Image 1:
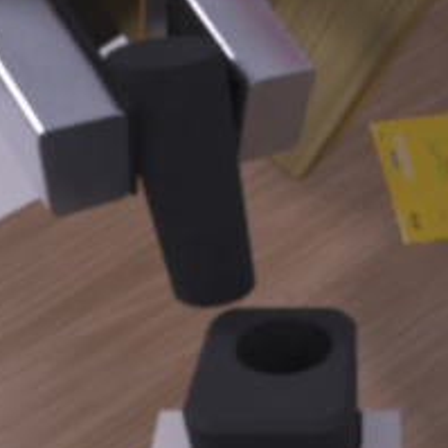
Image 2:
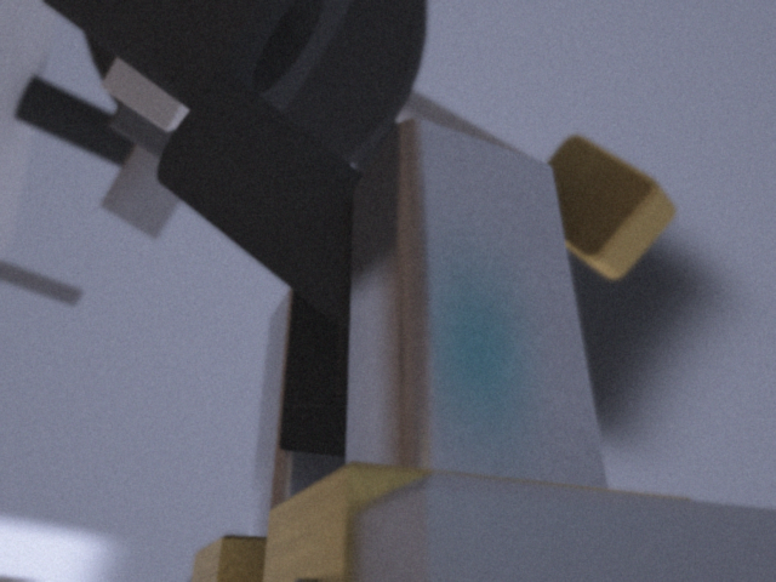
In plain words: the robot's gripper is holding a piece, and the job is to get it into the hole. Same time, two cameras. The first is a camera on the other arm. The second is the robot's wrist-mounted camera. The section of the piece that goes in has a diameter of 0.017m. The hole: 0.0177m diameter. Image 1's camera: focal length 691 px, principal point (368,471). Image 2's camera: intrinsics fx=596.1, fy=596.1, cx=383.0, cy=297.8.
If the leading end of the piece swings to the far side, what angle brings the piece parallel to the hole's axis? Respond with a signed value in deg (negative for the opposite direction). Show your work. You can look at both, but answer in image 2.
Leading end at (201,132)
20 mm back along its center line: (329,233)
If it were straight, that would be at (332,229)
The difference has a component of 0.3 px to the far side
At about 1.02 px/mm, that's 0.3 / 1.02 = 0.3 mm
Its tail end leans asin(0.3 / 20) = 1° that way, so its leading end points to the near side
Answer: 1
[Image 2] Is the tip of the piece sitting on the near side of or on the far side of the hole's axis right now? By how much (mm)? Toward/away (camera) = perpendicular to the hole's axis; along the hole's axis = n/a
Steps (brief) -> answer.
Image 2: leading end at (201,132), hole at (289,41)
Image 1: leading end at (214,285), hole at (283,345)
Let g be the gap along the axis, d the offset away from image 2's camera, and s the offset downward in image 2
s ≈ 16.7 mm
In image 2 it looks -3.1 mm out along the axis: 0.96 g + 0.28 d - 0.03 s = -3.1
In image 1 it looks 12.5 mm out along the axis: 0.83 g - 0.54 d + 0.14 s = 12.5
Solving: g = 1.9 mm, d = -15.9 mm
Answer: 15.9 mm to the near side
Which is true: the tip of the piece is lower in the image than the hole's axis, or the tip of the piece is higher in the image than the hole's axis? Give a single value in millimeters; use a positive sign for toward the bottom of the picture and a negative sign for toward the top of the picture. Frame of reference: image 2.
16.7
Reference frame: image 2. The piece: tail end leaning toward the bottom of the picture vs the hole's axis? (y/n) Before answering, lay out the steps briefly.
Leading end at (201,132)
20 mm back along its center line: (329,233)
If it were straight, that would be at (332,229)
The difference has a component of 5.2 px toward the bottom of the picture
At about 7.85 px/mm, that's 5.2 / 7.85 = 0.7 mm
Its tail end leans asin(0.7 / 20) = 2° that way, so its leading end points toward the top of the picture
Answer: Yes
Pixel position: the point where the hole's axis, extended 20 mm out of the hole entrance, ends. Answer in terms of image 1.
(273,239)
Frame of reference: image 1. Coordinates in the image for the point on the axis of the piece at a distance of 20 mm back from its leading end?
(192,183)
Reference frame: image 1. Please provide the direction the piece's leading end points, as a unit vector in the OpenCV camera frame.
[0.03, 0.71, 0.71]
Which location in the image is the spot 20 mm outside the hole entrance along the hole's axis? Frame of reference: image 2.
(399,124)
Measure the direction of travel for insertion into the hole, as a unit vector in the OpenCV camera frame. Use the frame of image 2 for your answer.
[-0.81, -0.59, -0.08]
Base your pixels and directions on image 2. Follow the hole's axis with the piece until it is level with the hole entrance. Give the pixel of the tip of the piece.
(188,123)
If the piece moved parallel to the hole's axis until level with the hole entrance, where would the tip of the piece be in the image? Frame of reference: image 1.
(216,294)
